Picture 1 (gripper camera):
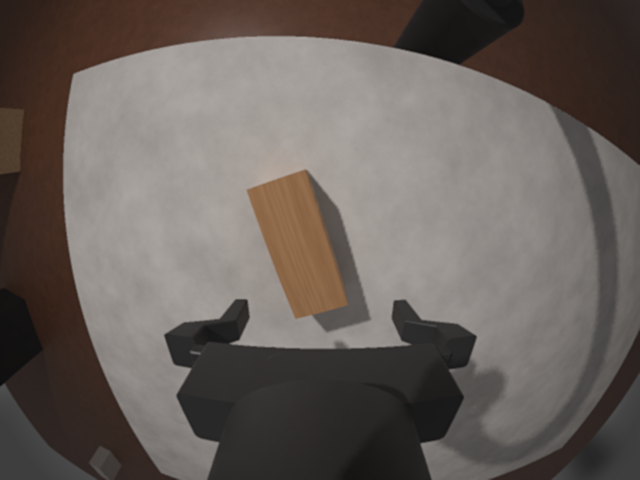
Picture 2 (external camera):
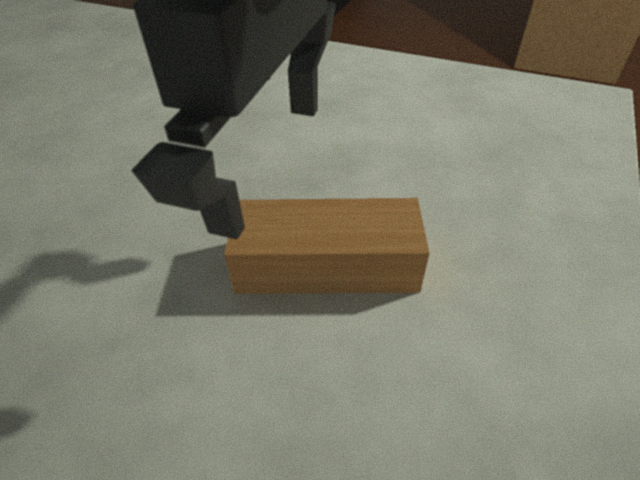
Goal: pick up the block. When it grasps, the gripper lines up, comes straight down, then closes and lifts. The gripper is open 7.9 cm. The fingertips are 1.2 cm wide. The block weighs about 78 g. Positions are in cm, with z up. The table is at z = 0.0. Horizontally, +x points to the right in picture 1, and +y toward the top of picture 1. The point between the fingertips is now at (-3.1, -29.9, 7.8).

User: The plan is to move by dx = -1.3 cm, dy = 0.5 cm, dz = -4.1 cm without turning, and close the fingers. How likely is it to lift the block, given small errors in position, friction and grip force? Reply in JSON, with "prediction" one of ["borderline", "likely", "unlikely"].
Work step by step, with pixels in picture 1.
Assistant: Open fingertips: (244, 272) and (360, 274)
Their height above the table: 3.7 cm
Way in: clear.
Between the pads: nothing. They close 0.6 cm short of it.
Answer: {"prediction": "unlikely"}
